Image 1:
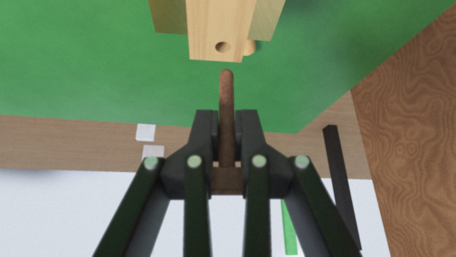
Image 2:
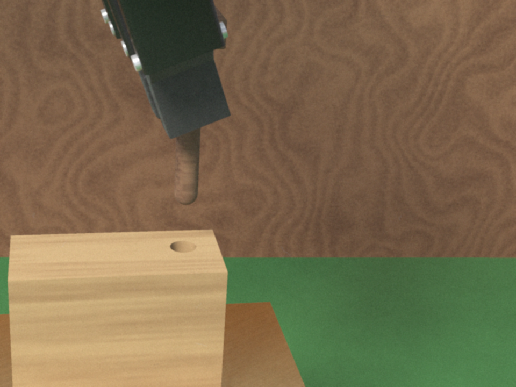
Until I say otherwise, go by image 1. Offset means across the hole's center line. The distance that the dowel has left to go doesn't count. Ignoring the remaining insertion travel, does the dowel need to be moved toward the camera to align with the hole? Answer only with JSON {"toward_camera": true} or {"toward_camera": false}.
{"toward_camera": true}

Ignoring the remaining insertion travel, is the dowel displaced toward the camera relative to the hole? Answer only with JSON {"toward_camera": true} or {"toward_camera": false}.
{"toward_camera": false}

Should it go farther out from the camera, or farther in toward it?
Farther in toward the camera, 0.8 mm.

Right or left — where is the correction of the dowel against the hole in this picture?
Left
